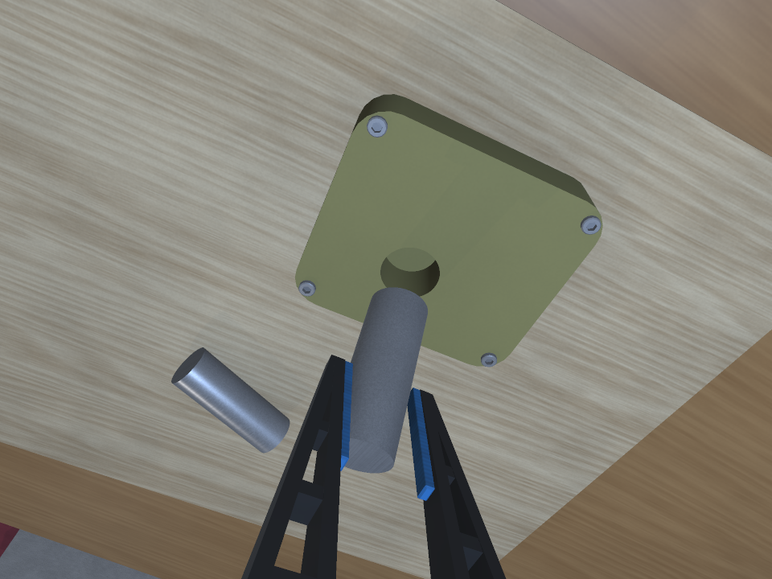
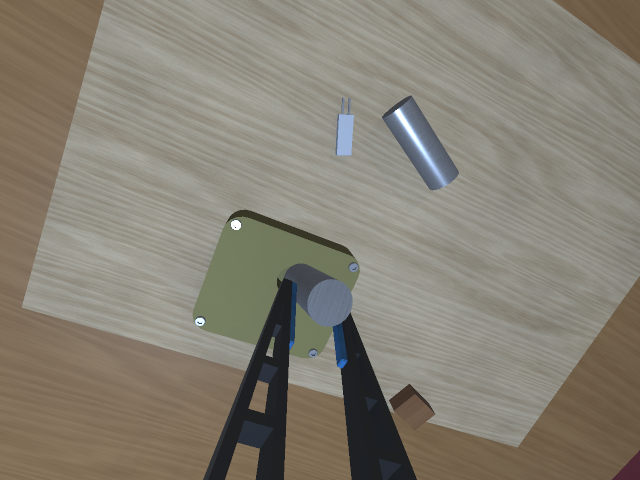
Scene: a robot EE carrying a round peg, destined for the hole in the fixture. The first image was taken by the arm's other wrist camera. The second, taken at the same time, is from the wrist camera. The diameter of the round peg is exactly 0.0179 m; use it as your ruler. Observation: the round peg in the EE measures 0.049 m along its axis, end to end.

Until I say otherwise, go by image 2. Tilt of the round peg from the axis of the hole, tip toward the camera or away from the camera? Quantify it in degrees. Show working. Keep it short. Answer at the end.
Tip at x=300, y=280
30 mm back along its center line: x=316, y=292
If it were straight, that would be at x=306, y=308
The difference has a component of 12.8 px toward the camera
At about 2.09 px/mm, that's 12.8 / 2.09 = 6.1 mm
Its back end leans asin(6.1 / 30) = 12° that way, so its tip points away from the camera
Final answer: Away, 12 deg
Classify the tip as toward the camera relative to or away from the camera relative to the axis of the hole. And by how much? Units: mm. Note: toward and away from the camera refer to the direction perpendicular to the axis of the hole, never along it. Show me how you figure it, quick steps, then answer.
Image 2: tip at x=300, y=280, hole at x=293, y=281
Image 1: tip at x=399, y=307, hole at x=410, y=273
Let g be the gap along the axis, d the offset away from image 2's camera, and s the offset to the right in image 2
s ≈ 3.5 mm
In image 2 it looks -0.1 mm out along the axis: 0.41 g + 0.91 d - 0.02 s = -0.1
In image 1 it looks 10.6 mm out along the axis: 0.54 g - 0.83 d + 0.14 s = 10.6
Solving: g = 11.0 mm, d = -5.0 mm
Final answer: Toward, 5.0 mm
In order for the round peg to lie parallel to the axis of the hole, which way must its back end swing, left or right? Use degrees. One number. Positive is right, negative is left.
-11
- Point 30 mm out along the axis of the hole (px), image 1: x=406, y=332
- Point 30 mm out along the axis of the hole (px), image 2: x=298, y=308
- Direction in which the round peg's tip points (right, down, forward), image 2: [-0.28, -0.04, 0.96]
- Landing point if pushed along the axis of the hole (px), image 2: x=298, y=272
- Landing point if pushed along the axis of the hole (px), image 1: x=400, y=287
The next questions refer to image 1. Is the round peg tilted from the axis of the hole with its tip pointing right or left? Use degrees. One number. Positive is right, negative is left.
+8
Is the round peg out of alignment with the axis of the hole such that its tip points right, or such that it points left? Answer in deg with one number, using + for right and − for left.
+8
